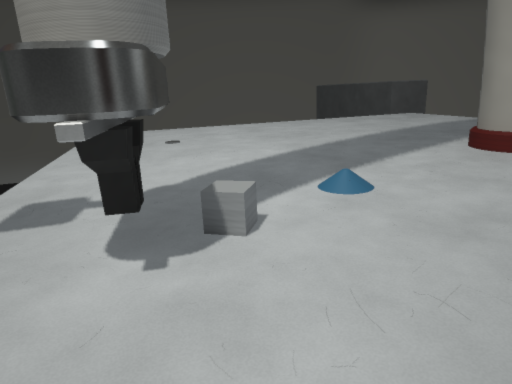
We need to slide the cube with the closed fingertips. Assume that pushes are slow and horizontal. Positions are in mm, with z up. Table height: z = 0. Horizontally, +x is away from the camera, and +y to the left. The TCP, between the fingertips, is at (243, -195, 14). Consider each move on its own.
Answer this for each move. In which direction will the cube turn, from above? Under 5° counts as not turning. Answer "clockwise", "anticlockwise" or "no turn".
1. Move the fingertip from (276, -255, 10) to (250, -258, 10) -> clockwise
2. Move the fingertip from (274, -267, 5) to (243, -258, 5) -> clockwise
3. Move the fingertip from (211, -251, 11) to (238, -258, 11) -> anticlockwise
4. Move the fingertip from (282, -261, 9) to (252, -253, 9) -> no turn
